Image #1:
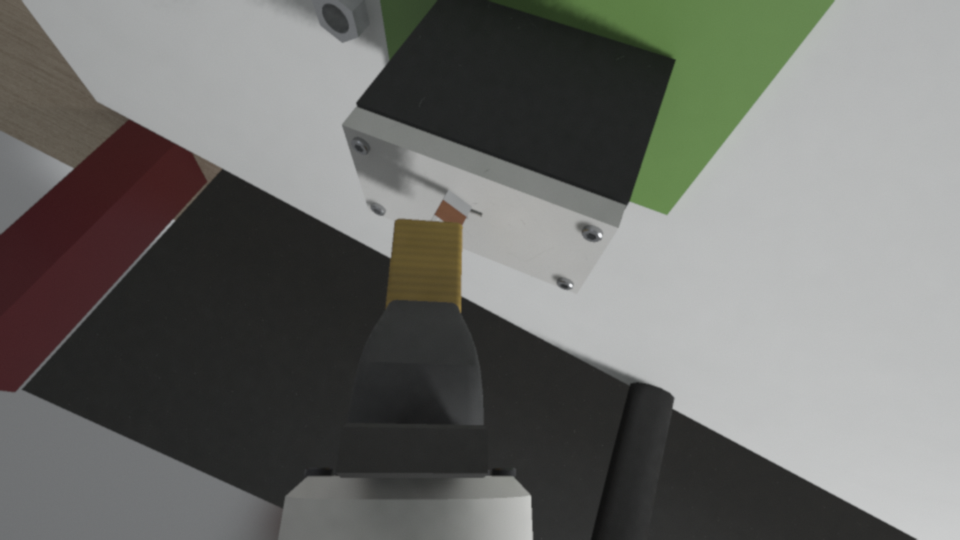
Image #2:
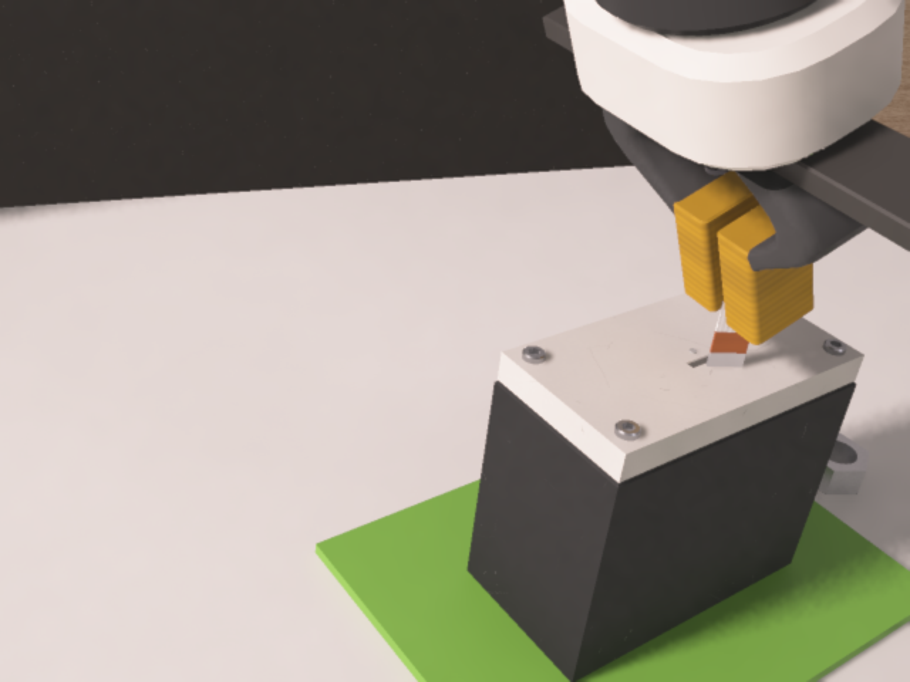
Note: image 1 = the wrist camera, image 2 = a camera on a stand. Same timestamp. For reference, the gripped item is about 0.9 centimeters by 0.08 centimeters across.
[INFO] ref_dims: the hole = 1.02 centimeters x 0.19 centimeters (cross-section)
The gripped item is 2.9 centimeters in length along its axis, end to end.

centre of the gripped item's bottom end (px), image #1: [459, 198]
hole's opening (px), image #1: [466, 209]
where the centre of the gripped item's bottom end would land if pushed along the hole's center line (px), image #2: [723, 366]
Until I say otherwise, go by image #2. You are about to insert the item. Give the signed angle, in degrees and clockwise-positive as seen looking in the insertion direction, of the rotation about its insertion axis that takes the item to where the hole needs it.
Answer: -29°
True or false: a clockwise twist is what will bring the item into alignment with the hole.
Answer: False
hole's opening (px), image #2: [704, 359]
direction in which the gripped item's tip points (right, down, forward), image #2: [-0.09, 0.83, 0.54]
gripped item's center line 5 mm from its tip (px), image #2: [728, 348]
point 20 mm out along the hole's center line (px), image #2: [723, 290]
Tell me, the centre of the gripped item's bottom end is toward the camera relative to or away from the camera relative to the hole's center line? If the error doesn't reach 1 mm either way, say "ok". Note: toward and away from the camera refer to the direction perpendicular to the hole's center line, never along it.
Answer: ok
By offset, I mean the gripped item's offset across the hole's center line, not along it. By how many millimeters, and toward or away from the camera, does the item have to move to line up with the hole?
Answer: 1 mm away from the camera.
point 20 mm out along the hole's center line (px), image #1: [439, 259]
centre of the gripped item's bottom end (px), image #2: [724, 365]
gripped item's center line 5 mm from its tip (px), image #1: [453, 211]
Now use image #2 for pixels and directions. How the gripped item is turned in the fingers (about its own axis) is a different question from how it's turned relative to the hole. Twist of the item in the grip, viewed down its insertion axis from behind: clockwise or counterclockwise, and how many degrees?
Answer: Clockwise 24°
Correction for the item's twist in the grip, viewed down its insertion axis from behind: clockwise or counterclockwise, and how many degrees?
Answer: Counterclockwise 24°
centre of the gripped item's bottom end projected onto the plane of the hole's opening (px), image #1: [460, 198]
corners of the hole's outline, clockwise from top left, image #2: [687, 363], [715, 352], [721, 356], [693, 367]
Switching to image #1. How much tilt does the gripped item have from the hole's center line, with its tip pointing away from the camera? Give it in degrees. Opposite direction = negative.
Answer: 0
